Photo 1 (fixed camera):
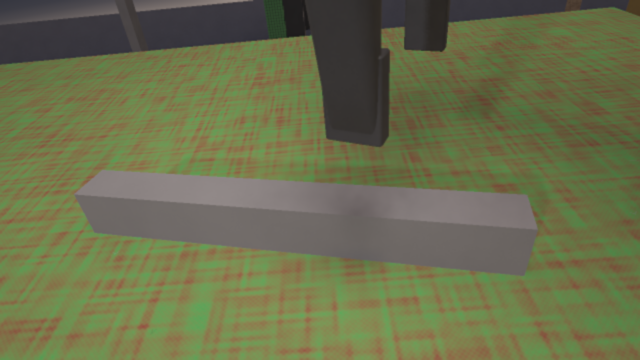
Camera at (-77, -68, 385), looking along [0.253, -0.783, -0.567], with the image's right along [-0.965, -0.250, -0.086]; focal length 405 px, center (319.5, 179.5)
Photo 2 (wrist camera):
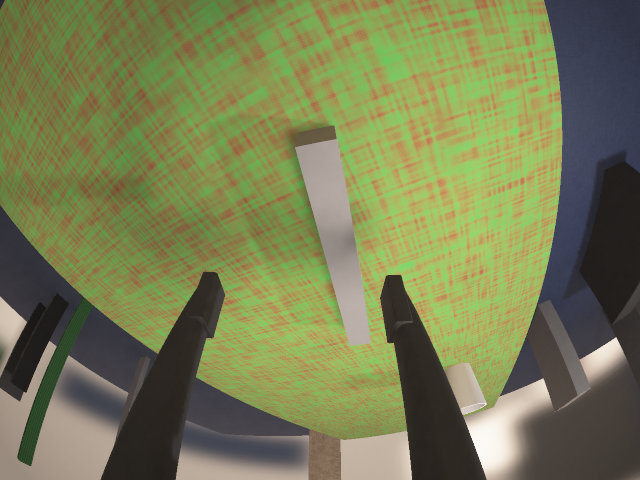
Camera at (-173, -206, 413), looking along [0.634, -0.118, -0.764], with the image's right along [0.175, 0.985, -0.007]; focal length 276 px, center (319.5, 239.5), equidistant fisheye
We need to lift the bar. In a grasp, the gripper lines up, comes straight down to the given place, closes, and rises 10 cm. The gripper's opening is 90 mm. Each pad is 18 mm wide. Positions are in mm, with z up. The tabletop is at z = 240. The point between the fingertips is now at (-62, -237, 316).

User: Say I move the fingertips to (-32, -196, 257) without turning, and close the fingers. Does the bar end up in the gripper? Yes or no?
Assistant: Yes

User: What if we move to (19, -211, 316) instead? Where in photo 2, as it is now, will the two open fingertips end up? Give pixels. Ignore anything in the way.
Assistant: (299, 350) and (415, 347)

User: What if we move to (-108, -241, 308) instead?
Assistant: (184, 210) and (368, 210)

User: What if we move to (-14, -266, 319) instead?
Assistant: (214, 333) and (341, 339)

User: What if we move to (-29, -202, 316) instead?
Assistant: (295, 314) and (434, 311)
